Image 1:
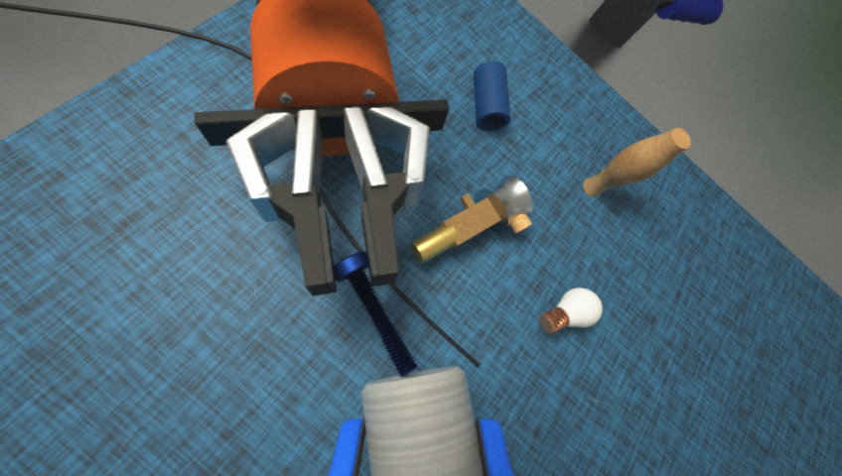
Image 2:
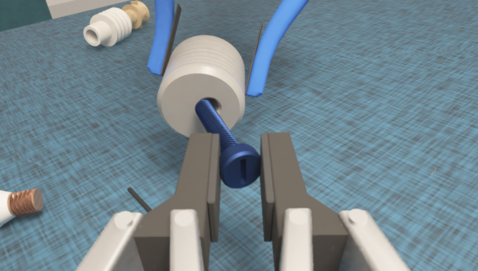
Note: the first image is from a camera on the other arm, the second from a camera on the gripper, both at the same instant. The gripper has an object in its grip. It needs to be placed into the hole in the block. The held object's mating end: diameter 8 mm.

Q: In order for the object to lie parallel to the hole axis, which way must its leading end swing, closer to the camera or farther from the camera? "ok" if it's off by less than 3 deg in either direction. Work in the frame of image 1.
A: closer

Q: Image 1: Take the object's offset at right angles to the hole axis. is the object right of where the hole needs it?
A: yes

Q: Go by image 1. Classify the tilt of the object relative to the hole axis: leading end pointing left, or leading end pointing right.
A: right

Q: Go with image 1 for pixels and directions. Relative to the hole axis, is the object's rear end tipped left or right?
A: left
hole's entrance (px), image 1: (402, 376)
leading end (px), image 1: (409, 371)
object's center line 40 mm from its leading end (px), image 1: (358, 278)
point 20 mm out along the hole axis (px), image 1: (394, 323)
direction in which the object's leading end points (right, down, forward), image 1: [0.50, 0.86, -0.12]
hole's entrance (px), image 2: (209, 107)
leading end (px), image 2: (203, 107)
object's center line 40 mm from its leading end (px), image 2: (234, 157)
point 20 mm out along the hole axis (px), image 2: (205, 135)
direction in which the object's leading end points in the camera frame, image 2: [-0.35, -0.50, 0.79]
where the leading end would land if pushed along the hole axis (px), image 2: (203, 105)
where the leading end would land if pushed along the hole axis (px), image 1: (409, 375)
